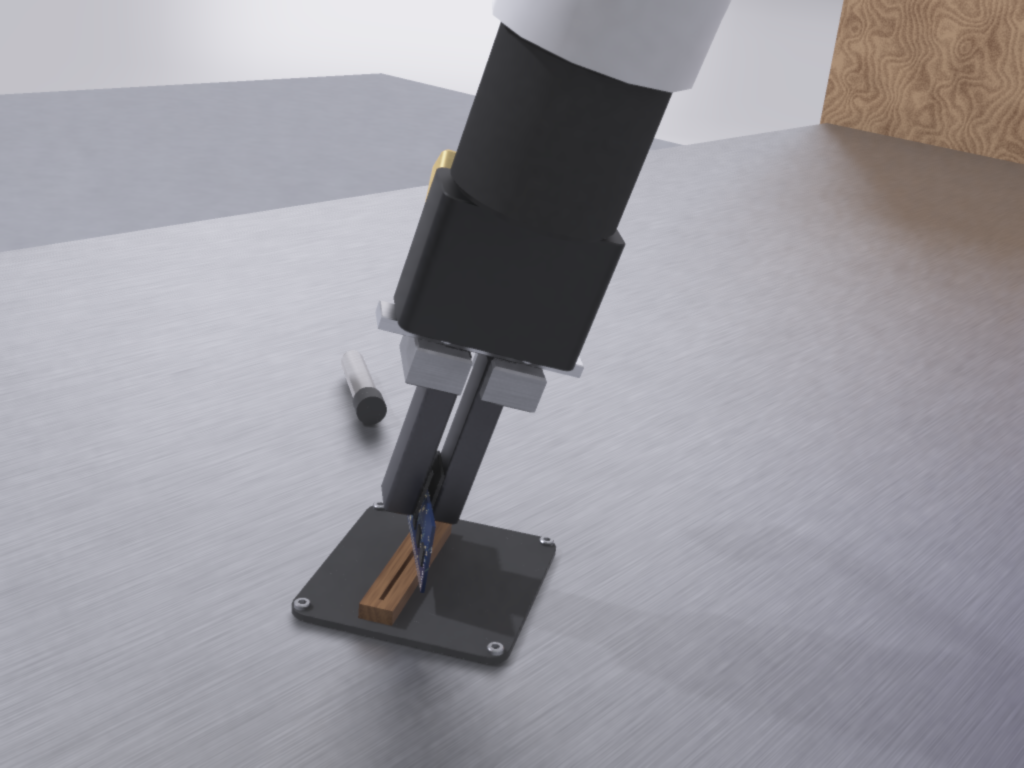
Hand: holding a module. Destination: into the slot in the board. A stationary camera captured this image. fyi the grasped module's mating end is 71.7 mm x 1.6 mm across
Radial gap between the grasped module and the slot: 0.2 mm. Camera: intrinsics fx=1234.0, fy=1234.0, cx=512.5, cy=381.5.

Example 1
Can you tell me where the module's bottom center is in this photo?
[413, 545]

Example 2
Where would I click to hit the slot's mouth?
[408, 559]

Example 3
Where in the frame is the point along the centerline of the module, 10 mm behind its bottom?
[417, 526]

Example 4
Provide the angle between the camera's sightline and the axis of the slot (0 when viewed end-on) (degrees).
60

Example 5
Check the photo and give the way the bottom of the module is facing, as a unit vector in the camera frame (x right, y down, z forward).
[-0.17, 0.89, 0.42]

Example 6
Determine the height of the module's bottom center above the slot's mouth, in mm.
3.7

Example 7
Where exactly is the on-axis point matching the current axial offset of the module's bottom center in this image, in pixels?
[409, 551]

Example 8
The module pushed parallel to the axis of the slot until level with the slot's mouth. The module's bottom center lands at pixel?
[413, 552]

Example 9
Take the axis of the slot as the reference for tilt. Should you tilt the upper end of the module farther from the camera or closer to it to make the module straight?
farther

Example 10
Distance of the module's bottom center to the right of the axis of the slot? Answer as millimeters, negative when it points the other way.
1.7

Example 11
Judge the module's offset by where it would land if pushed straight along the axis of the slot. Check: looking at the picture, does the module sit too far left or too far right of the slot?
Too far right

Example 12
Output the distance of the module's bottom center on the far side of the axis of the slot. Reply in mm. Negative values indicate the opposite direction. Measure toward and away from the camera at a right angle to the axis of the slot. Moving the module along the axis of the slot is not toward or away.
5.9

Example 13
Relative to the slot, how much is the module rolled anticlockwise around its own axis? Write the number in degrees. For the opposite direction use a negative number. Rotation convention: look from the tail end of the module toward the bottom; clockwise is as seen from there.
24

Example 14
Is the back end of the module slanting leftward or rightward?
It slants rightward.

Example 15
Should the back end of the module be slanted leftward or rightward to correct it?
It should be slanted leftward.

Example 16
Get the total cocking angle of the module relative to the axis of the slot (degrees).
5
